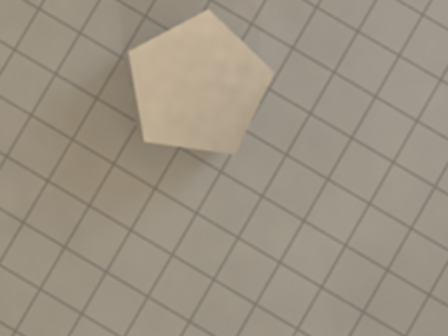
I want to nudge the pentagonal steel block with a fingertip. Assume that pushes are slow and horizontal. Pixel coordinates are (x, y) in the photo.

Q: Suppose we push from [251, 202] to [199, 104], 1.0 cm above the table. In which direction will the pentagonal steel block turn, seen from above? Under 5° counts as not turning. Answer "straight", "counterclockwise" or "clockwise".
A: straight
